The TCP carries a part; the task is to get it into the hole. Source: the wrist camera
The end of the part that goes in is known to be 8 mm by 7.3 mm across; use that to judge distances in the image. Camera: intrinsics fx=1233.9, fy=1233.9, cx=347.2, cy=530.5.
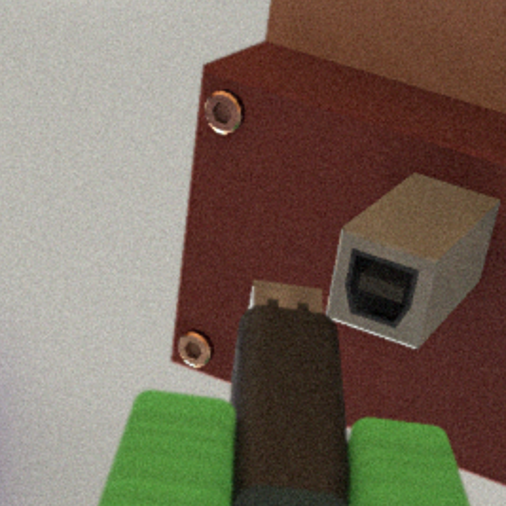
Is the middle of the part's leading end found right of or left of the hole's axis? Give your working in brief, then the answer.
Tip at [283, 312], hole at [379, 290]
Gap along the axis ≈ 24.0 mm
Pushed straight in, it lands at [358, 250]
Its miss has a component of 21.6 px left
Scale that way ≈ 7.01 px/mm
Offset = 21.6 / 7.01 = 3.1 mm
Answer: Left
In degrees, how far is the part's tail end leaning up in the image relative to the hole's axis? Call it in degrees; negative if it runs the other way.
-4
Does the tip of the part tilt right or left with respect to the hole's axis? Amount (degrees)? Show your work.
Tip at [283, 312]
30 mm back along its center line: [284, 444]
If it were straight, that would be at [156, 415]
The difference has a component of 115.6 px right
At about 9.23 px/mm, that's 115.6 / 9.23 = 12.5 mm
Its tail end leans asin(12.5 / 30) = 25° that way, so its tip points left
Answer: 25 degrees left
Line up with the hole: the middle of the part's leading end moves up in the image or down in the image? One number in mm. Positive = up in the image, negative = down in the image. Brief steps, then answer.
Tip at [283, 312], hole at [379, 290]
Gap along the axis ≈ 24.0 mm
Pushed straight in, it lands at [358, 250]
Its miss has a component of 36.5 px up in the image
Scale that way ≈ 7.19 px/mm
Offset = 36.5 / 7.19 = 5.1 mm
Answer: -5.1
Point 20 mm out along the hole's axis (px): [320, 343]
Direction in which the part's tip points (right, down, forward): [-0.05, -0.58, 0.81]
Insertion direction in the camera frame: [0.38, -0.48, 0.79]
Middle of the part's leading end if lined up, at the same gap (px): [307, 355]
